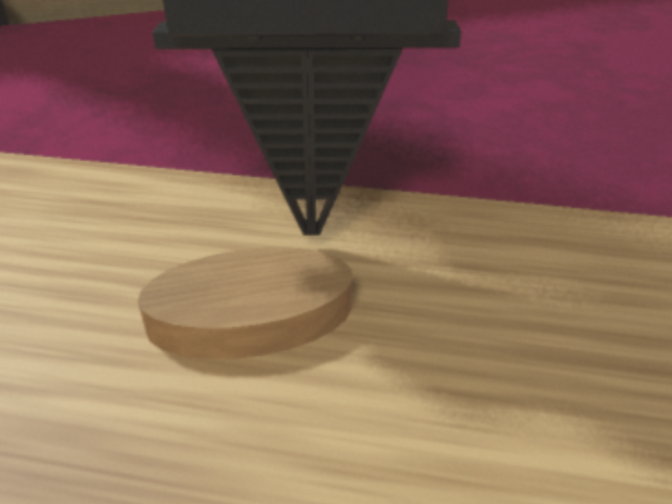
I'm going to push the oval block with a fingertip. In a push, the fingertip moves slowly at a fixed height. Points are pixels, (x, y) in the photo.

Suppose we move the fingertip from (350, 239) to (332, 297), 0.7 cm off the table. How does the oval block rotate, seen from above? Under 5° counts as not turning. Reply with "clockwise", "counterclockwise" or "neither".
clockwise
